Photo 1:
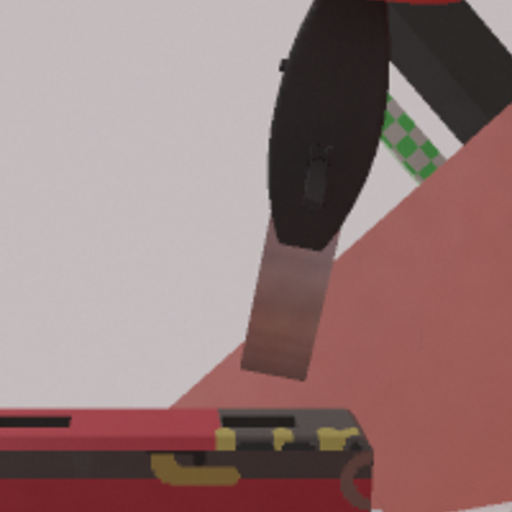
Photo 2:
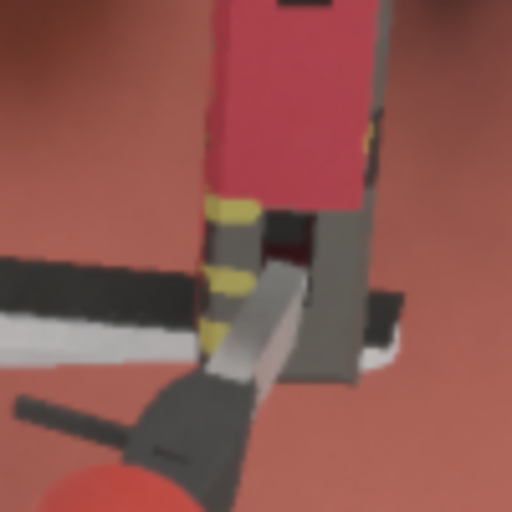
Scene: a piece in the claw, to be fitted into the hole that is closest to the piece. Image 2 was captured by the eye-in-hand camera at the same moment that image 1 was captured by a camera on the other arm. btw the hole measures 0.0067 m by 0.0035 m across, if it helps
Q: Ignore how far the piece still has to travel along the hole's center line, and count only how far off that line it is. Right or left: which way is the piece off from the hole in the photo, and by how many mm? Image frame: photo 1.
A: Right, 1.1 mm
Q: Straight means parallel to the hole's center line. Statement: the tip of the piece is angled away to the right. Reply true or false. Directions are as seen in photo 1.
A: false
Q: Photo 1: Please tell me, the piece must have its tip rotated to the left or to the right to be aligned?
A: To the right.
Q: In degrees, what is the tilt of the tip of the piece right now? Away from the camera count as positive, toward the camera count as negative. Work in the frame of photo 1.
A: +16°
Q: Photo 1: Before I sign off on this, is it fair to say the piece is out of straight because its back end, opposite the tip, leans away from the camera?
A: No
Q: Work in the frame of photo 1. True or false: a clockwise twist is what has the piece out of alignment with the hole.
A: True
